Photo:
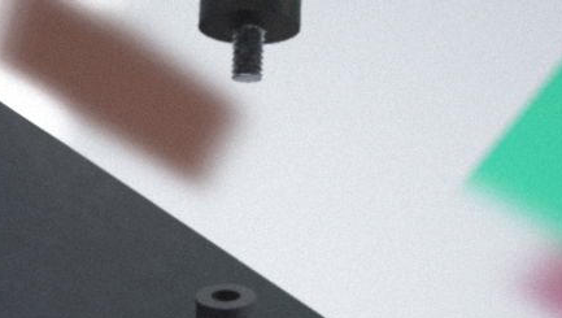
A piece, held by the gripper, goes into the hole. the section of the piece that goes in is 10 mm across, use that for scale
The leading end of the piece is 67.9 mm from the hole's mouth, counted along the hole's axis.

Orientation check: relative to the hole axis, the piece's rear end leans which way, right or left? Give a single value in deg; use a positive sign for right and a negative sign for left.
2
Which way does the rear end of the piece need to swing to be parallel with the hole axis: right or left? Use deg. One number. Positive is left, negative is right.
2
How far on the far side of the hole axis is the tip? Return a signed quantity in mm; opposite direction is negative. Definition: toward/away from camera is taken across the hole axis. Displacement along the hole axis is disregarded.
12.7
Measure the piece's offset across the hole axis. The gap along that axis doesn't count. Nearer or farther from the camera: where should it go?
nearer
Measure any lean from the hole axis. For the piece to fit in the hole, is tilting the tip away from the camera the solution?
Yes
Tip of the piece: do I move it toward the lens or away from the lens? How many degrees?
Away from the lens, 6°
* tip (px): (246, 79)
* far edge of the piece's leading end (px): (246, 82)
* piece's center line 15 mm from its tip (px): (249, 22)
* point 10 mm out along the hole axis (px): (225, 269)
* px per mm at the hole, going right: 2.8
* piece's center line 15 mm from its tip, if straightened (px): (247, 20)
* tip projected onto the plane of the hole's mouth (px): (242, 282)
